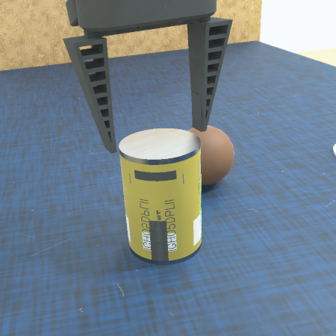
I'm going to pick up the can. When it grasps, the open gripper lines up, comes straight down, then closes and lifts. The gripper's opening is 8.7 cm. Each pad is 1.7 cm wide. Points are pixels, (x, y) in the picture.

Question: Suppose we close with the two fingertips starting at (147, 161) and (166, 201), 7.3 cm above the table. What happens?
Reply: It's held firmly, and lifts cleanly.
